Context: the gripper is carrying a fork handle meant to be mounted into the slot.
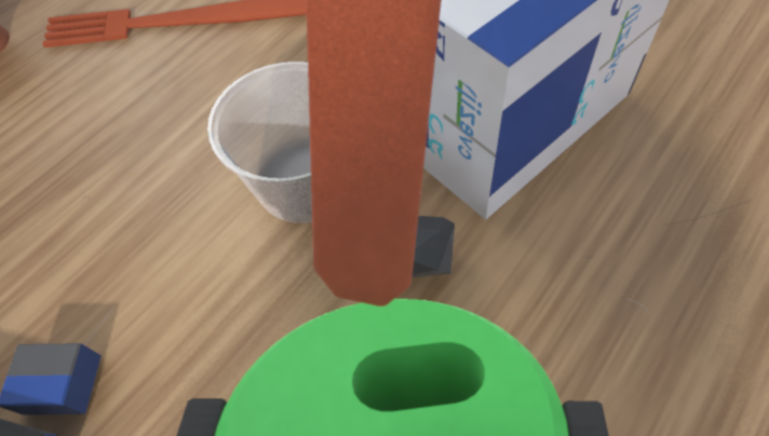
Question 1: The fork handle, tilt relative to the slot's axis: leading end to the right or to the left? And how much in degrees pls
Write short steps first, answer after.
Leading end at (361, 295)
30 mm back along its center line: (369, 79)
If it were straight, that would be at (334, 85)
The difference has a component of 35.4 px to the right
At about 9.91 px/mm, that's 35.4 / 9.91 = 3.6 mm
Its back end leans asin(3.6 / 30) = 7° that way, so its leading end points to the left
Final answer: Left, 7 deg

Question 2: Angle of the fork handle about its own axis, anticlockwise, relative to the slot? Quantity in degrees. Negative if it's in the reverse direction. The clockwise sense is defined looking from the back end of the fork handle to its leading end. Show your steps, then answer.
Across its leading end, its midline runs from (333, 289) to (389, 302)
Matched to the slot, that would run from (331, 296) to (390, 295)
So it's rolled about 20° clockwise
Final answer: -20

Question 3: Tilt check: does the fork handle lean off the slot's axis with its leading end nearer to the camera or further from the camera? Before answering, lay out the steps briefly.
If it were straight, the fork handle would be seen about 45° from end-on
It's seen about 48° from end-on
Its back end leans 48 - 45 = 3° further from the camera, so its leading end points nearer to the camera
Final answer: Nearer

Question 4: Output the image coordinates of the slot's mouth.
(418, 374)

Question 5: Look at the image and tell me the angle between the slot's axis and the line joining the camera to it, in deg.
37 deg

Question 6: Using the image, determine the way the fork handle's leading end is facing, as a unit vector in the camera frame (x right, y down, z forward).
[-0.10, 0.79, 0.60]

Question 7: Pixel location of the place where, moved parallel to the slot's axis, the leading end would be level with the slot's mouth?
(371, 376)

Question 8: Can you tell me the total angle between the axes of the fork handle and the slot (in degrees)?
7 deg
